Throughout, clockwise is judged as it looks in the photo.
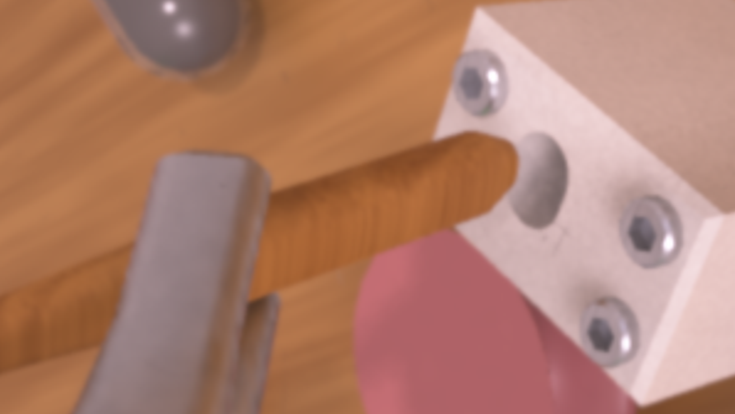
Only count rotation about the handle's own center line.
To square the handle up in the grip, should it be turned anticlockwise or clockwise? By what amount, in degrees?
10° clockwise
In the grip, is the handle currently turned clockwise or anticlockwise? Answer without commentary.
anticlockwise
